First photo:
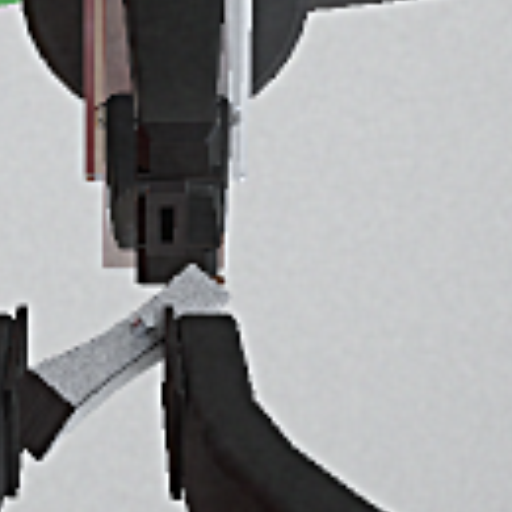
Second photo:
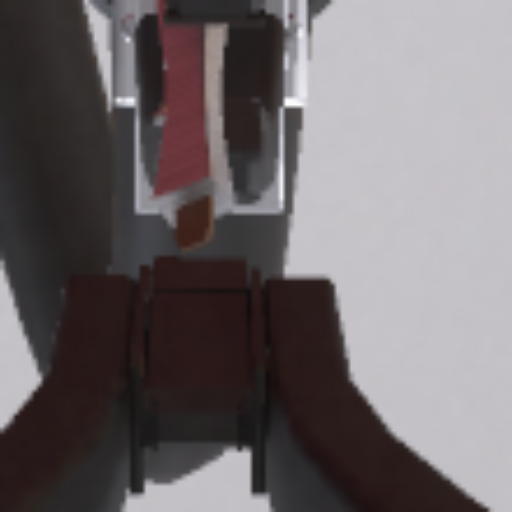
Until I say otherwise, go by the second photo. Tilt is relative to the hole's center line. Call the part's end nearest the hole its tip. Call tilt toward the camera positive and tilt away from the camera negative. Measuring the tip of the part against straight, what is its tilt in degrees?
-27°

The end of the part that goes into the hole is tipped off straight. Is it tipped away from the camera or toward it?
away

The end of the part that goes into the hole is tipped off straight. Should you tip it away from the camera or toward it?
toward

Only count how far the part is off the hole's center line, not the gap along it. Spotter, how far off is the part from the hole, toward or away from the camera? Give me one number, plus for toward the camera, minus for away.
-4.7 mm

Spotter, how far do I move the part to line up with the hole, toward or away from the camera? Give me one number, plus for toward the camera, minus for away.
+4.7 mm

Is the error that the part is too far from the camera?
Yes
